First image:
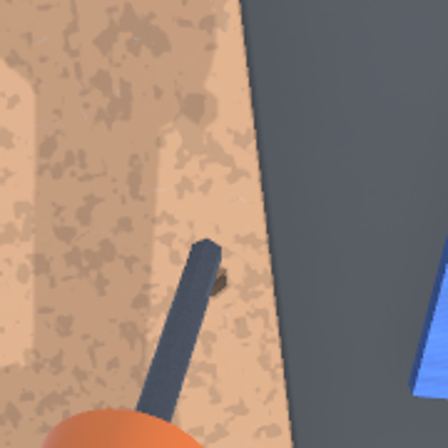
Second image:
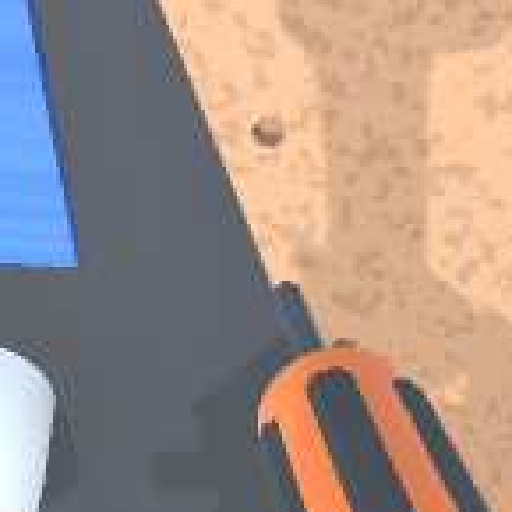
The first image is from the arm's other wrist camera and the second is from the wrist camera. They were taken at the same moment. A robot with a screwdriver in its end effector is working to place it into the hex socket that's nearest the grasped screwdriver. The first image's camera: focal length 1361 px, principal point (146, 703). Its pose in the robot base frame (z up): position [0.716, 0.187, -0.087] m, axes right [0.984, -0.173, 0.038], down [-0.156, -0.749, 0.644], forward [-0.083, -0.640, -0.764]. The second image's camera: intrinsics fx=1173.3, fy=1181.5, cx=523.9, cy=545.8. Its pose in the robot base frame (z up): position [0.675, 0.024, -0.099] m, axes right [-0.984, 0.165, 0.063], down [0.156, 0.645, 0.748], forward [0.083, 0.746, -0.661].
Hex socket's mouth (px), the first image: (210, 281)
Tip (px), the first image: (207, 251)
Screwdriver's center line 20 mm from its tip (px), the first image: (172, 357)
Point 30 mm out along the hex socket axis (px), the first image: (229, 383)
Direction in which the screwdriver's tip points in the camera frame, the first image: [0.22, -0.78, 0.59]
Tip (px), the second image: (286, 292)
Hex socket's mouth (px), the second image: (268, 135)
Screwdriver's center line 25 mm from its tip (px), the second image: (316, 366)
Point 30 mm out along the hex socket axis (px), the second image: (250, 250)
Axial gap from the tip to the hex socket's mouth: 21.8 mm
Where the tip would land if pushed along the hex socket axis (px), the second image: (296, 209)
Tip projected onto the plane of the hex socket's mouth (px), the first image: (195, 186)

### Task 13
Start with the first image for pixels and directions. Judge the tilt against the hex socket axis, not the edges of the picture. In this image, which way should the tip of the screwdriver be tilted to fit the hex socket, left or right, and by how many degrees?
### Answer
Left, 17 degrees

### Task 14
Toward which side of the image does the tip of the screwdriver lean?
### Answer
Right

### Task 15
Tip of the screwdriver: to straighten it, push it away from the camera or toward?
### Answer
Away

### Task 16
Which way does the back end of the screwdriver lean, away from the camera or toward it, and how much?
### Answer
Away from the camera, 10 degrees.

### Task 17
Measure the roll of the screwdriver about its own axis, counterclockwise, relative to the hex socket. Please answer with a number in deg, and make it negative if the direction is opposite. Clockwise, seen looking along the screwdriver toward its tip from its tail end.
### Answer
-9

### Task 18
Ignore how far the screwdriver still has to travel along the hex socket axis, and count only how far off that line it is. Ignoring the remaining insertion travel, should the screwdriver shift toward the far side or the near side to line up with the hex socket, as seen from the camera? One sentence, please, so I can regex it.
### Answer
It should shift toward the far side.

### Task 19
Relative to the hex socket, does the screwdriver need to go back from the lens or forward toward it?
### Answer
Back from the lens, 13.1 mm.
